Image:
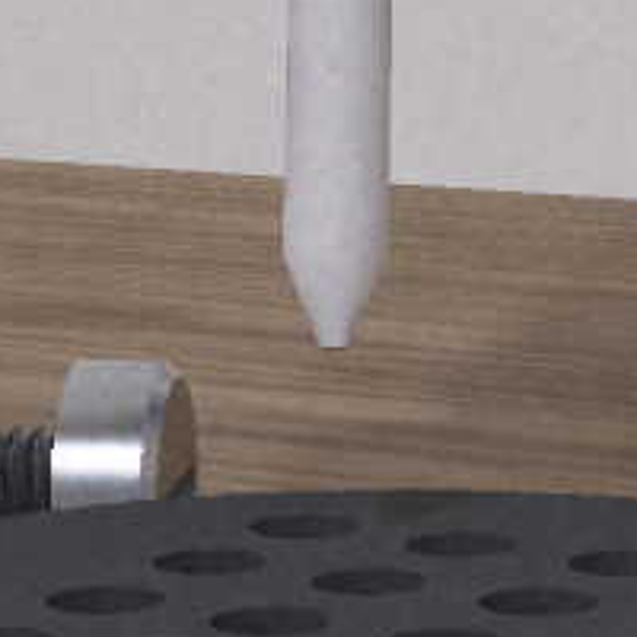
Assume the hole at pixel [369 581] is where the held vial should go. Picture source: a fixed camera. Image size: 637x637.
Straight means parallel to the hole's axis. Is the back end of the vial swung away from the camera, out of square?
Yes

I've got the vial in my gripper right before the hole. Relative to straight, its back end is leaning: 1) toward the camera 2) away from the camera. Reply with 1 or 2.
2

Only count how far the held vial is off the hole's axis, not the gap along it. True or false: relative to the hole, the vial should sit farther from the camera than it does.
False

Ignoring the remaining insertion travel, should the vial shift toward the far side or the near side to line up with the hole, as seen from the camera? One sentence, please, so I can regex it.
It should shift toward the near side.

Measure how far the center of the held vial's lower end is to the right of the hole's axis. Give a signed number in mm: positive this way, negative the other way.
-3.2

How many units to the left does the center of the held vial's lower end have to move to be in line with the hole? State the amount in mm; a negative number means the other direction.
-3.2

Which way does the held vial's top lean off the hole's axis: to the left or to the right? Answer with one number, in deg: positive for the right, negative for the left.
2

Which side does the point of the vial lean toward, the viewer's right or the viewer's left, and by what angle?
The viewer's left, 2°

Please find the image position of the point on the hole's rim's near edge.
(370, 595)

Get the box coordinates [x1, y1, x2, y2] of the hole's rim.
[311, 568, 428, 595]

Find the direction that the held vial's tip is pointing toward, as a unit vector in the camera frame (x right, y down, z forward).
[-0.02, 0.98, -0.18]

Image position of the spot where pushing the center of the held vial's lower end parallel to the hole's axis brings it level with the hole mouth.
(336, 563)
